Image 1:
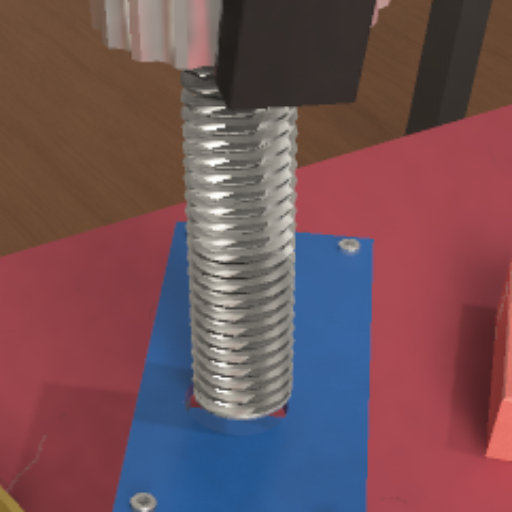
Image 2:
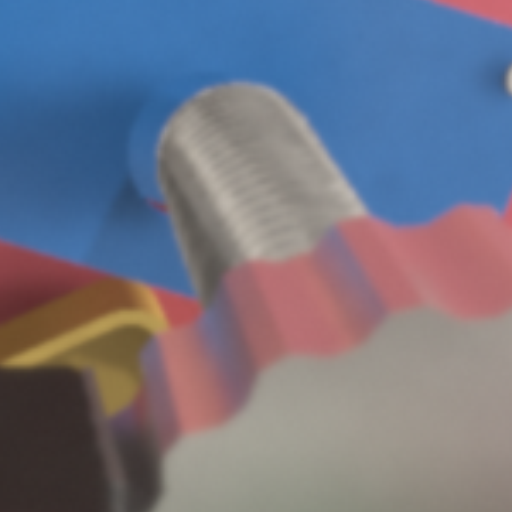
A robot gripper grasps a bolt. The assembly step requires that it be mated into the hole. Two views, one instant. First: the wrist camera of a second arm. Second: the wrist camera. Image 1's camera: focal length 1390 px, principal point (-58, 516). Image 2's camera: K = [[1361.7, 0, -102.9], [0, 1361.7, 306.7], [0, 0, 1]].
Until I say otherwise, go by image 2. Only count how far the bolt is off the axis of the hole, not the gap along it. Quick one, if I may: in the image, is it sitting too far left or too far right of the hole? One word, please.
right

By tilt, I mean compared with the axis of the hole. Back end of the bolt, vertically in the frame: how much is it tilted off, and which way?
6°, down

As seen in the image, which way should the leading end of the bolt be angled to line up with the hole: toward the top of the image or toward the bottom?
bottom
